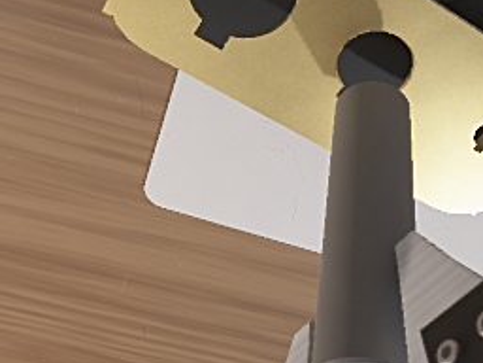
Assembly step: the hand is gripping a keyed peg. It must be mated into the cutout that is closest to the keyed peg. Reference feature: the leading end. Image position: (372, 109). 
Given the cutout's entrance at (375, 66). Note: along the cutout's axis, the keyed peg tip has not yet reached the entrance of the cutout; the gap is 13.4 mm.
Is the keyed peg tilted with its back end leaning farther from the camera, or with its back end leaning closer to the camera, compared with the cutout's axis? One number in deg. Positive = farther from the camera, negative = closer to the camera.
6

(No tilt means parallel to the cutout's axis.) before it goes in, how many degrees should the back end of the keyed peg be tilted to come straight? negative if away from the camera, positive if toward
+6°

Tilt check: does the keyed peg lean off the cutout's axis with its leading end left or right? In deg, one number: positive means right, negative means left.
6

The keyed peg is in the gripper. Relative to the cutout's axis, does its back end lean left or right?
left

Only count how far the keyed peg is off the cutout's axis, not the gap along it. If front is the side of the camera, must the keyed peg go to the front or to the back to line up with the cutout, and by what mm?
To the front, 6.4 mm.

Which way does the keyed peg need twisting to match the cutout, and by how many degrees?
Clockwise, 13°

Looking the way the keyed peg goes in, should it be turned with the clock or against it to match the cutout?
With it

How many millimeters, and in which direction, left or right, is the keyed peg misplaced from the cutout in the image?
2.5 mm, left
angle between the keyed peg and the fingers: 14 degrees
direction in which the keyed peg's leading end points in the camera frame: [0.13, -0.65, 0.75]
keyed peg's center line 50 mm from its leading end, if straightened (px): (388, 232)
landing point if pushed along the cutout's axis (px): (369, 85)
